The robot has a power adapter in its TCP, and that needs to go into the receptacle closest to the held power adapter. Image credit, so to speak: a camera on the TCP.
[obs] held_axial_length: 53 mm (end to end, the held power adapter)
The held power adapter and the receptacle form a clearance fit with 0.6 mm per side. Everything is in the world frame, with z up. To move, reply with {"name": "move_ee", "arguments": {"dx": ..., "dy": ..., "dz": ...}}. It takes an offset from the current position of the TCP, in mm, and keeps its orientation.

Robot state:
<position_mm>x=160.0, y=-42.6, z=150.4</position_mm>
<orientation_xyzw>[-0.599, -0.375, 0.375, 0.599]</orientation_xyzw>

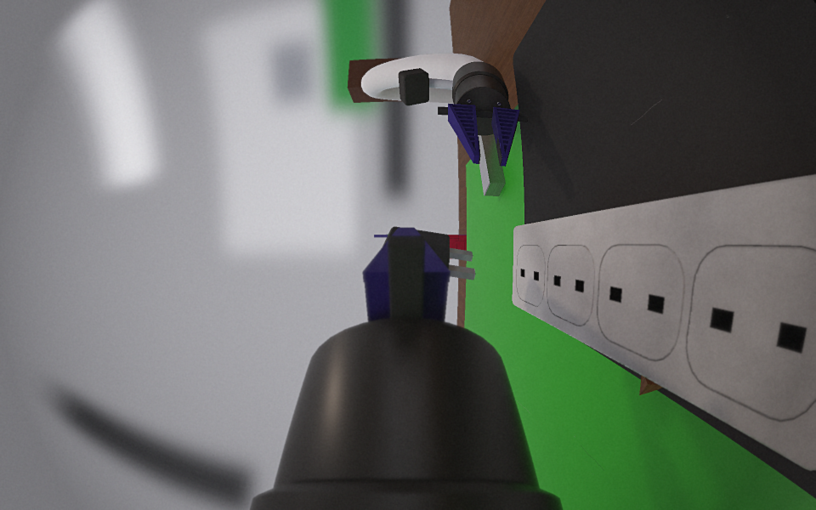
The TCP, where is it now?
x=160.0, y=-42.6, z=150.4
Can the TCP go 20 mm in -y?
{"name": "move_ee", "arguments": {"dx": 0.0, "dy": -20.0, "dz": 0.0}}
